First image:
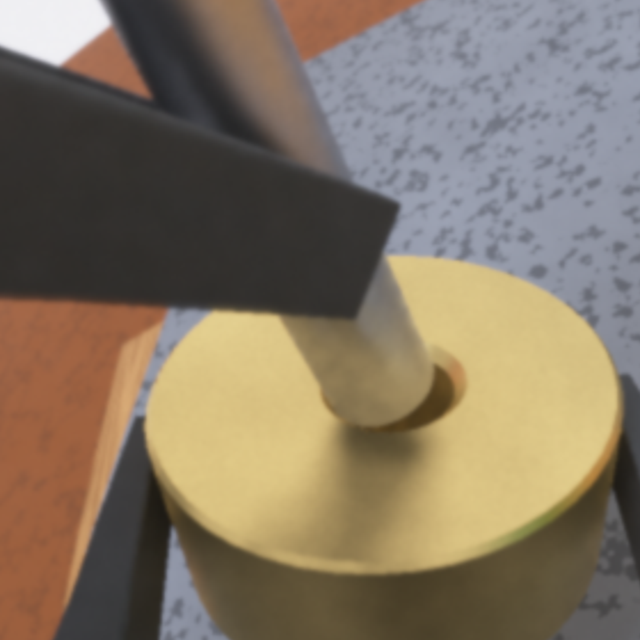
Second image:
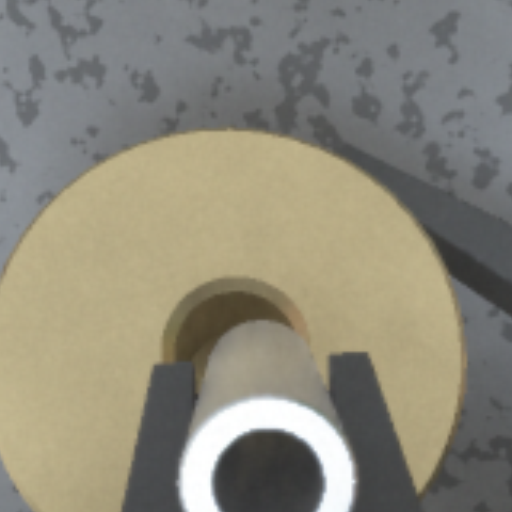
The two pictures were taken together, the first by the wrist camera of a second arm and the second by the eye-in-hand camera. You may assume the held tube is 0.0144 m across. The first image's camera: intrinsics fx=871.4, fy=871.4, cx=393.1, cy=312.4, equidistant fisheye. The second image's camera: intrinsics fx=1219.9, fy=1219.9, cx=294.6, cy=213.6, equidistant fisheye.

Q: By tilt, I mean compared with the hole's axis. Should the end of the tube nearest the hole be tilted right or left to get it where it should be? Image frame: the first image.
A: left
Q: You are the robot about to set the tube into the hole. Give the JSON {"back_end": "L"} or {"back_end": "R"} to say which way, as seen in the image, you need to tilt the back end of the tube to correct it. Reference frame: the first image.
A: {"back_end": "R"}
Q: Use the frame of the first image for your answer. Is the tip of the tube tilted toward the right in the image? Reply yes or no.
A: yes
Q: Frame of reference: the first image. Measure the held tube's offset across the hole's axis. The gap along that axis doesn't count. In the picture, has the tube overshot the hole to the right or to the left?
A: It has overshot to the left.
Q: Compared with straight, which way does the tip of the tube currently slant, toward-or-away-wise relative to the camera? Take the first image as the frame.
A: Away from the camera
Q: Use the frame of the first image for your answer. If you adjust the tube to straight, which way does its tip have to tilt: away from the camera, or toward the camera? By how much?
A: Toward the camera, 11.3 degrees
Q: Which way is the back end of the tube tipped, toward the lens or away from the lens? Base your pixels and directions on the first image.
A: Toward the lens
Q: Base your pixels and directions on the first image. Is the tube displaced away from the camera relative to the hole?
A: No
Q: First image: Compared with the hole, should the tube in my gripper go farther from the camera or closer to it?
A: It should go farther from the camera.
